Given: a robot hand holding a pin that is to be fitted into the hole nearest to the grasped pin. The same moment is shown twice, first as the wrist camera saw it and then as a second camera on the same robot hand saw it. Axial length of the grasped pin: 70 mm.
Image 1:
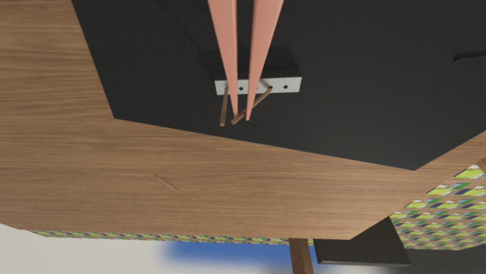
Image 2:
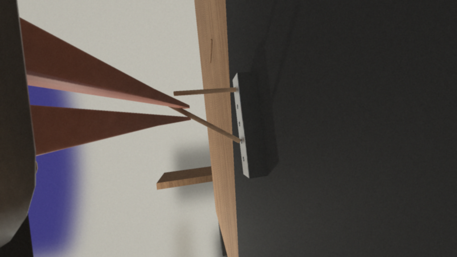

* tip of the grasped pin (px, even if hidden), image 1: (270, 89)
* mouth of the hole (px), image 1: (270, 87)
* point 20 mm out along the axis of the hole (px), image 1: (272, 98)
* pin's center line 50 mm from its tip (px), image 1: (245, 111)
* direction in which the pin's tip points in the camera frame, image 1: [0.57, -0.55, 0.61]
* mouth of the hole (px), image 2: (241, 141)
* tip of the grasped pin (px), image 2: (239, 141)
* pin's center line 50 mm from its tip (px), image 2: (191, 115)
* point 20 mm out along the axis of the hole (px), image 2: (219, 143)
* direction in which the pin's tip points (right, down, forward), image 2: [0.86, 0.46, 0.23]
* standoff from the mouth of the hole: 1.1 mm
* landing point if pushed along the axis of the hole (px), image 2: (240, 141)
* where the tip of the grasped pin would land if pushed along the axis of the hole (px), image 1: (270, 89)
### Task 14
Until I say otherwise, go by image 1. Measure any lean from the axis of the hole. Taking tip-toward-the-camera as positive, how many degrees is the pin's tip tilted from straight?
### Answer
-14 degrees
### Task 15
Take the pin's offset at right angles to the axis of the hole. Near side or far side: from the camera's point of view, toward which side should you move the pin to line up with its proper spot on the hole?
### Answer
Near side
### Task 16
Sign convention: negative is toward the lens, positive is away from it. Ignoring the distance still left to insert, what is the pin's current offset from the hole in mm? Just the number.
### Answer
2.0
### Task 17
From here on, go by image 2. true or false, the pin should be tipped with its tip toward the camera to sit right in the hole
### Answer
true
